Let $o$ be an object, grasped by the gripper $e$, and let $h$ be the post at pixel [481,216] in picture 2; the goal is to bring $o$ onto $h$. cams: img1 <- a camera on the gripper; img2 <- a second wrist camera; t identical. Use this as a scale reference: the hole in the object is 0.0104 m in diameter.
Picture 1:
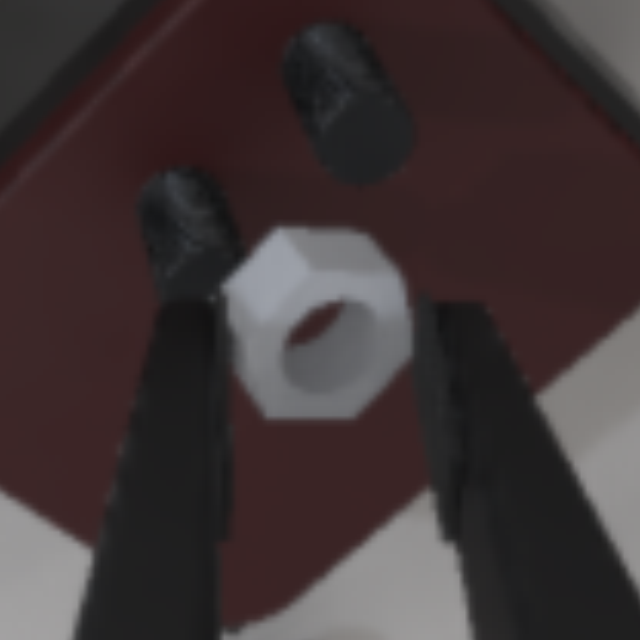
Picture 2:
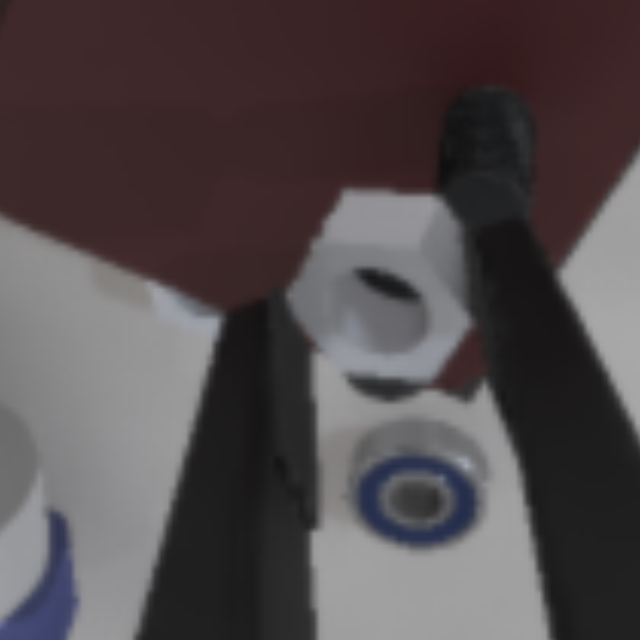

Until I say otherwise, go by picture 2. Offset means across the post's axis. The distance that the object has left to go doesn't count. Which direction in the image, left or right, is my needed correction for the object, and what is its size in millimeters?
Right, 7 mm
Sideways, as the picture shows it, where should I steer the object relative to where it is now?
Further right
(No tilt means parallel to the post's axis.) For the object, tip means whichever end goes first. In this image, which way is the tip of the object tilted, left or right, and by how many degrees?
Right, 10 degrees
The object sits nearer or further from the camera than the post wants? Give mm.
Further, 4 mm.
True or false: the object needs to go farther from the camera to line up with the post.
False
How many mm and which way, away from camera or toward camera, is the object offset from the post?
4 mm away from the camera.
